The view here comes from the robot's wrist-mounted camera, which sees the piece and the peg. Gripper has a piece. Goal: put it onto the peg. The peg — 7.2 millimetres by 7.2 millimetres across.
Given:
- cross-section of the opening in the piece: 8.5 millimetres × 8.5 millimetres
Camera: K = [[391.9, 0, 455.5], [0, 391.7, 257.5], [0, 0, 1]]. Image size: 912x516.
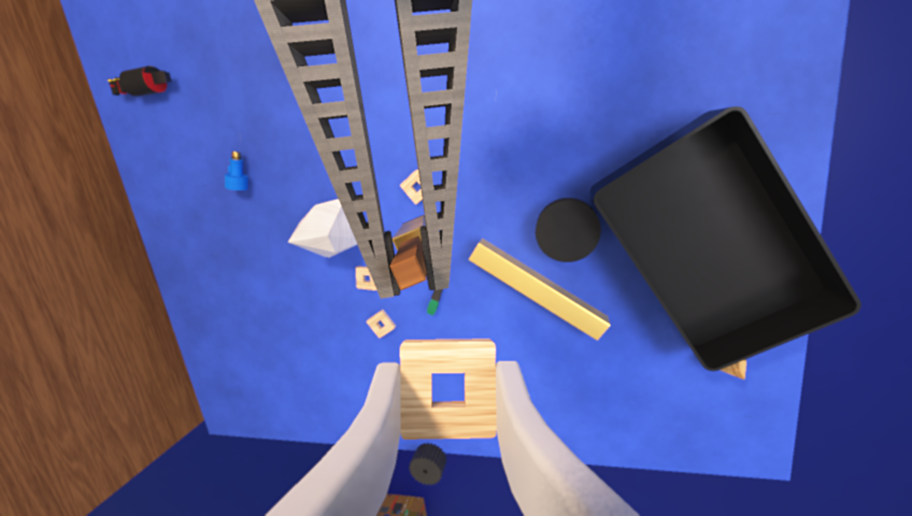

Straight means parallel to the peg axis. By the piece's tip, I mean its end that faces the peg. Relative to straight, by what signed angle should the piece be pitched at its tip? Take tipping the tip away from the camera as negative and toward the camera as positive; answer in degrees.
+11.7°

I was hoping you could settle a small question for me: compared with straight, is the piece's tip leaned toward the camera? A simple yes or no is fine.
No

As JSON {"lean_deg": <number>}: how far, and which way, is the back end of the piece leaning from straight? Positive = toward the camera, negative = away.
{"lean_deg": 11.7}

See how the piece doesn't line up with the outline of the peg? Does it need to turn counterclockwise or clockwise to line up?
counterclockwise

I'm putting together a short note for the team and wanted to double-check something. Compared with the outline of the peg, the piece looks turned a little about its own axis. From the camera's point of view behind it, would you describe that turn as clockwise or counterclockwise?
Clockwise

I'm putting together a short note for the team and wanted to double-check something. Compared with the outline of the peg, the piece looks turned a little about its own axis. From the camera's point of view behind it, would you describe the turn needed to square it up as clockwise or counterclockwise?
Counterclockwise

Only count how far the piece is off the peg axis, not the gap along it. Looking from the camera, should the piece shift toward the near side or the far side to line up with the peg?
Near side

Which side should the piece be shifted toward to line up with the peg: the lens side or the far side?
the lens side

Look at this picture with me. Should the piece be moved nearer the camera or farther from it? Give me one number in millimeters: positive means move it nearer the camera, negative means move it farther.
+29 mm

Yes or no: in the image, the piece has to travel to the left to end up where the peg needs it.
Yes

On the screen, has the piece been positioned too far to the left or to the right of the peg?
It has been positioned too far to the right.
